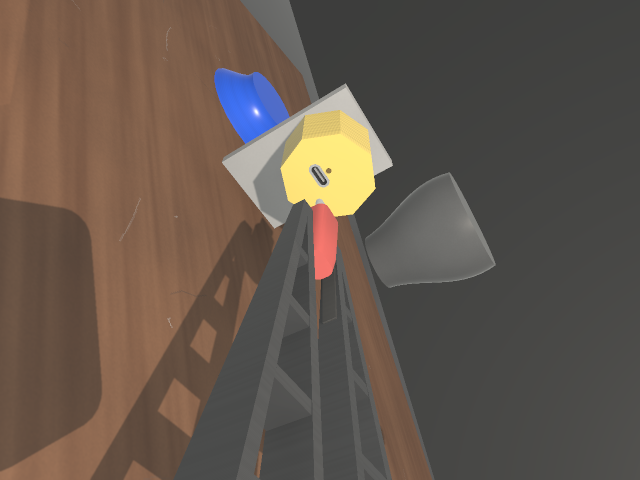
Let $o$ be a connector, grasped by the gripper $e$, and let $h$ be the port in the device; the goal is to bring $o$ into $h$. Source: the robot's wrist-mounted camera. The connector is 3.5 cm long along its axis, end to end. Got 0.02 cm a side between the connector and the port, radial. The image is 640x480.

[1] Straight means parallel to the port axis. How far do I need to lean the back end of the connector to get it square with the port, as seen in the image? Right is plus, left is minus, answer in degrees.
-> 2°
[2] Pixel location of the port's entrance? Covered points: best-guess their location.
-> [319, 175]
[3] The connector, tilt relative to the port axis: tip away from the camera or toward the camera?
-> away
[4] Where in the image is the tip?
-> [323, 208]
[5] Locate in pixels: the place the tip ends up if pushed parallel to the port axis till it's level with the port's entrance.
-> [324, 178]
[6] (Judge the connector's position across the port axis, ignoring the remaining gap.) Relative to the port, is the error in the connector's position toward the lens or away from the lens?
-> Away from the lens
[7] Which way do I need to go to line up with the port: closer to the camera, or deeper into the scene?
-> Closer to the camera.
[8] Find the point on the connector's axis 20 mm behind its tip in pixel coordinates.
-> [320, 238]
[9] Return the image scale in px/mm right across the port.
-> 2.7
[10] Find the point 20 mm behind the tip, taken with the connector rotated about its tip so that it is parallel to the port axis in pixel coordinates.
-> [322, 241]
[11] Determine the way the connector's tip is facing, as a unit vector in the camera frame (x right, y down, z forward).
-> [0.06, -0.52, 0.85]
